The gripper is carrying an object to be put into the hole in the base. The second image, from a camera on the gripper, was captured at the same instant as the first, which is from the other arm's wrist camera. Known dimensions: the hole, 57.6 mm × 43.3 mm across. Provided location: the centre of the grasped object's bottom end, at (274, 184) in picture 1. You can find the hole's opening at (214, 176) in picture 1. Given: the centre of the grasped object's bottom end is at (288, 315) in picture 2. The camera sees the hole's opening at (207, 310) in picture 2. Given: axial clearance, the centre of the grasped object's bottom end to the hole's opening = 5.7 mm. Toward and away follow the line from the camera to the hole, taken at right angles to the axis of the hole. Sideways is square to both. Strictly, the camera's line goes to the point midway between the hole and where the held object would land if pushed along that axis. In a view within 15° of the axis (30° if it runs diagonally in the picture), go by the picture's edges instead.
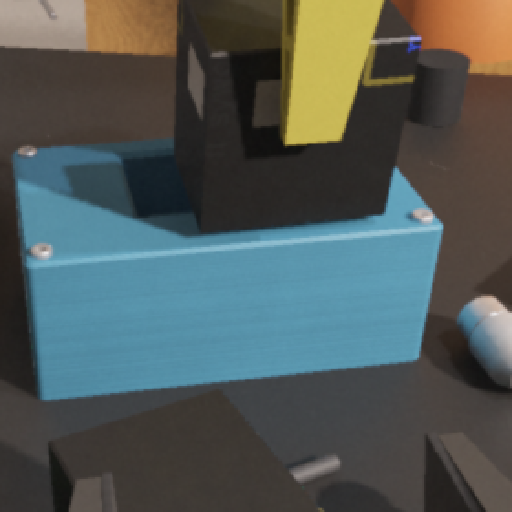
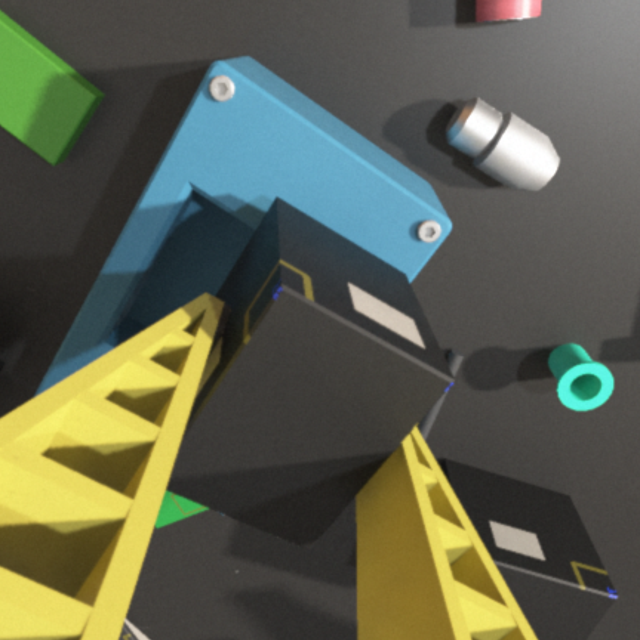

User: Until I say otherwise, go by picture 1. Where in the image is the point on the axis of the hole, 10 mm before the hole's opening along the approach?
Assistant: (215, 148)
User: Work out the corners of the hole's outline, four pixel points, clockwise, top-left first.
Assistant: (120, 154), (281, 141), (317, 199), (138, 214)
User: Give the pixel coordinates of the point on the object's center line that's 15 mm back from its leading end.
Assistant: (279, 144)
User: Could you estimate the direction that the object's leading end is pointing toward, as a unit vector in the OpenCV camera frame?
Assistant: [0.00, 0.72, 0.69]
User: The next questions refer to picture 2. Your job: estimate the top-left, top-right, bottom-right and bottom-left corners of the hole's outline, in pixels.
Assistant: (190, 190), (319, 273), (221, 413), (102, 344)
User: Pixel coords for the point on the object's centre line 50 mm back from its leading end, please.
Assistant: (295, 413)
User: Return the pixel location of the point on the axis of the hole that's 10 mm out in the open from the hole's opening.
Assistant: (200, 323)
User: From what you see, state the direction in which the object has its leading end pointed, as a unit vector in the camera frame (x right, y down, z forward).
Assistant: [-0.05, -0.51, 0.86]
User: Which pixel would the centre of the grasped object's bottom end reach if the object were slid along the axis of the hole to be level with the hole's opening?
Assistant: (290, 308)
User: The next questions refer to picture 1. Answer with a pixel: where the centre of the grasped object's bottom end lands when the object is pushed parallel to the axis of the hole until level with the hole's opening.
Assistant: (273, 200)
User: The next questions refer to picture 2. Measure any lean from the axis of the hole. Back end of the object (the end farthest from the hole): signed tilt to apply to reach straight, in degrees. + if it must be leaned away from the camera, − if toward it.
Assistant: -2°
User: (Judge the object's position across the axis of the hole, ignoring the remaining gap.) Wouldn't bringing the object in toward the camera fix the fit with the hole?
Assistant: No
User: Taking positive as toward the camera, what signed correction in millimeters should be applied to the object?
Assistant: -10.1 mm
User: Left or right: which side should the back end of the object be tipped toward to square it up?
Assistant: Left
